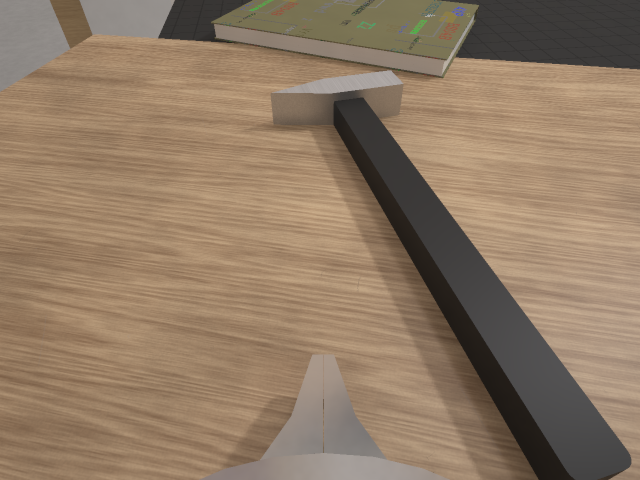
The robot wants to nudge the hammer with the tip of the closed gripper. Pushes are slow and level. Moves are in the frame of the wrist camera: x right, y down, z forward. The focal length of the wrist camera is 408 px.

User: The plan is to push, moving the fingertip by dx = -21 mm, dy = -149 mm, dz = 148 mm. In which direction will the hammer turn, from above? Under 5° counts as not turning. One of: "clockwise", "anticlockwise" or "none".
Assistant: clockwise
